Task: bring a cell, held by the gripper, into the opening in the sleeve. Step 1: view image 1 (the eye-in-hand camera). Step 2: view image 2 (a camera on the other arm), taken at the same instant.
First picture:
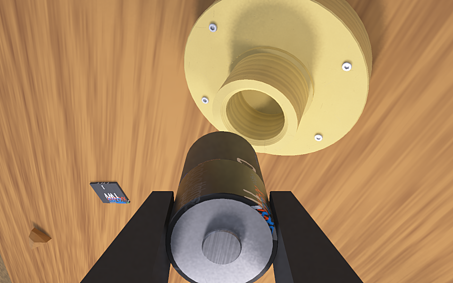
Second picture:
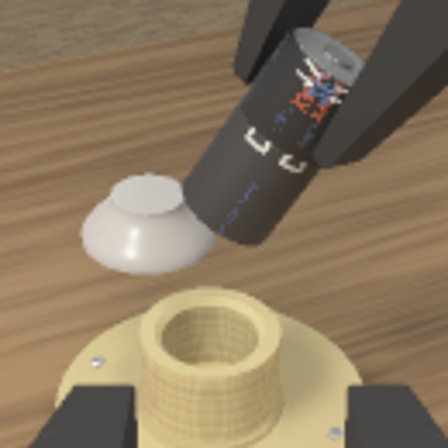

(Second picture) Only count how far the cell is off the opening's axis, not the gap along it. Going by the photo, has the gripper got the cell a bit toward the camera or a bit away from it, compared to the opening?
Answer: A bit away from the camera, 4 mm.
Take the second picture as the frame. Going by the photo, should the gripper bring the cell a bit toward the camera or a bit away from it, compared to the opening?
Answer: A bit toward the camera, 4 mm.
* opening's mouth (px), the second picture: (210, 330)
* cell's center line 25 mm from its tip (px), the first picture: (221, 197)
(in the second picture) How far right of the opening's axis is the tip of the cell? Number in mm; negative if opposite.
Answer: 3
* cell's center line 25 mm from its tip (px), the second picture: (278, 138)
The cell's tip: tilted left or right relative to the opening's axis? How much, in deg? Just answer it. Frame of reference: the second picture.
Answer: 31 degrees left
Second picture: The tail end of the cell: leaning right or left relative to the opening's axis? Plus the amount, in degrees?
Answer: 31 degrees right
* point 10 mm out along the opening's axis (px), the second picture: (210, 301)
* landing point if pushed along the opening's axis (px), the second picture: (222, 321)
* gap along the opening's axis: 36 mm
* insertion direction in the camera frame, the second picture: [-0.02, 0.82, 0.57]
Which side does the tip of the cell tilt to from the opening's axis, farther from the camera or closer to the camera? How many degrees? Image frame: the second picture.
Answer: 1 degree closer
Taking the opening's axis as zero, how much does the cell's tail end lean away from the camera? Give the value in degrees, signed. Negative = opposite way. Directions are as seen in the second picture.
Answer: 1
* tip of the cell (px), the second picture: (224, 211)
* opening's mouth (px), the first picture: (253, 118)
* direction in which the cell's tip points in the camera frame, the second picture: [-0.54, 0.70, 0.47]
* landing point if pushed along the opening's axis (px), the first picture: (252, 109)
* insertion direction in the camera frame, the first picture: [0.35, -0.62, 0.70]
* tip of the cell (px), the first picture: (221, 165)
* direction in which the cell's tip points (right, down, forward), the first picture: [0.00, -0.30, 0.95]
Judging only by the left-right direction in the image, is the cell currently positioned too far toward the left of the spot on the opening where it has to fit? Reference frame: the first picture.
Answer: Yes
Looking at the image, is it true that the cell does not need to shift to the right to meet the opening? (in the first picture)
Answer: No
